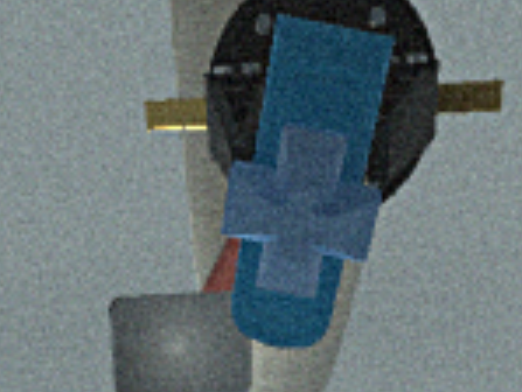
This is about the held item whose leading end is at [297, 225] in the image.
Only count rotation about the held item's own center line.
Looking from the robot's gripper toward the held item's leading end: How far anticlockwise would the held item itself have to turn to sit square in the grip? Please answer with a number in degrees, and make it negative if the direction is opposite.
-13
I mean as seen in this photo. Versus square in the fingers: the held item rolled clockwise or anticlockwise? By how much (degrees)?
clockwise, 13°
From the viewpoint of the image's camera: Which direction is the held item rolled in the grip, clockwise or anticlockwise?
clockwise
